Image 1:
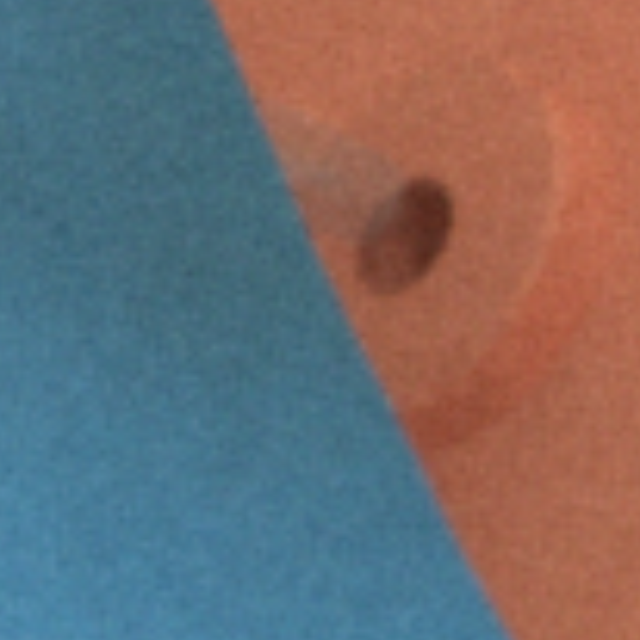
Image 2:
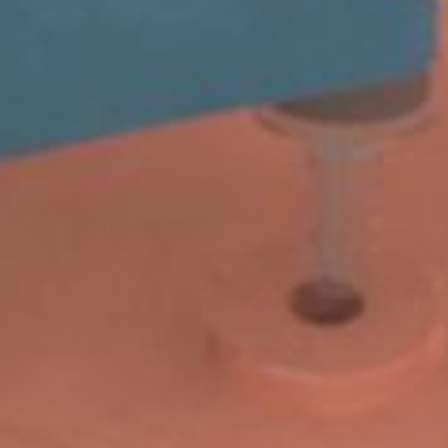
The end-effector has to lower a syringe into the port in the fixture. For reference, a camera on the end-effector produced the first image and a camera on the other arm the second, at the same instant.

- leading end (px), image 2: (342, 283)
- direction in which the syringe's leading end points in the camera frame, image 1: [0.86, 0.37, 0.36]
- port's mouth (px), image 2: (326, 302)
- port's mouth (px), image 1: (404, 235)
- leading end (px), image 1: (373, 203)
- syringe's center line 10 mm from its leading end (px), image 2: (343, 166)
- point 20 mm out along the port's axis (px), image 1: (82, 41)
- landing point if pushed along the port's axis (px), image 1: (398, 218)
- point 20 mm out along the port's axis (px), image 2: (330, 83)
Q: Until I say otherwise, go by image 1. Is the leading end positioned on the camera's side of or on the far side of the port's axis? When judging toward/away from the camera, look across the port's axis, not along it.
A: far side
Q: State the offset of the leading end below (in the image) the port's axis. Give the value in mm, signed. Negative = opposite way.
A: -0.5
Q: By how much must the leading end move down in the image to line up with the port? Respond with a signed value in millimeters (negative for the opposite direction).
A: 0.5
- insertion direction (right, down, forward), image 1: [0.77, 0.46, 0.44]
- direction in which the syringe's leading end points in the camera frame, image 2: [-0.04, 0.86, 0.51]
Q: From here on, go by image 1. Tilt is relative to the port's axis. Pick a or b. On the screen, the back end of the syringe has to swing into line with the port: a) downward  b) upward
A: b
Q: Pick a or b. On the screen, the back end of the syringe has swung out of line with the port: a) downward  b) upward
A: a
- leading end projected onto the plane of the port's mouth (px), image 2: (341, 299)
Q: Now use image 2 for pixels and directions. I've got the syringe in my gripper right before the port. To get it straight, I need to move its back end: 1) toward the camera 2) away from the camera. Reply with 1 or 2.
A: 1
